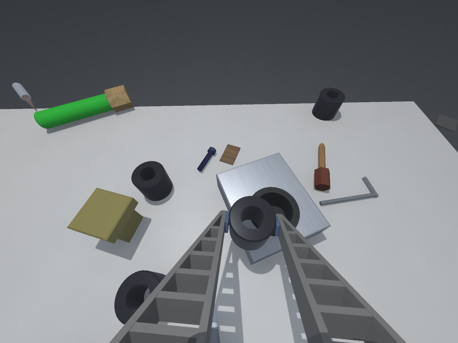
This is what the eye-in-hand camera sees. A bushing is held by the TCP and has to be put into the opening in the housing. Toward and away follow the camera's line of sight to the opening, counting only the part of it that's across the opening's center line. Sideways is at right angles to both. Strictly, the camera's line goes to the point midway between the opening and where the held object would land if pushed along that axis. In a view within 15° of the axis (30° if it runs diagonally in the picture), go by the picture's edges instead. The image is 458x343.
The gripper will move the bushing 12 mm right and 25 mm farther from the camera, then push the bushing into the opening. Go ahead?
Yes. It's already straight, so go ahead.
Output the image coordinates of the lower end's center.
[249, 229]
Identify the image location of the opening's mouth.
[273, 209]
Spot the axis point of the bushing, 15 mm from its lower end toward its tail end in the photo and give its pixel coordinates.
[250, 223]
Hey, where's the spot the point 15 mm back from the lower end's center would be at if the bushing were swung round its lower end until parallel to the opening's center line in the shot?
[250, 223]
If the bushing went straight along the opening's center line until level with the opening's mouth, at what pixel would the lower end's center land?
[248, 230]
